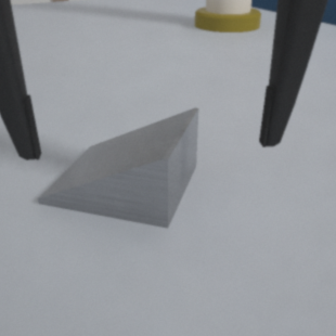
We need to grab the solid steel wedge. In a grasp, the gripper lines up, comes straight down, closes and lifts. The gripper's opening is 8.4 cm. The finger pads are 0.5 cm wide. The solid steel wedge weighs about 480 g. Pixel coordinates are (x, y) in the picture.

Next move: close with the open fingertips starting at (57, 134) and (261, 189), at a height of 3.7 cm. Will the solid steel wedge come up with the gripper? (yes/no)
no
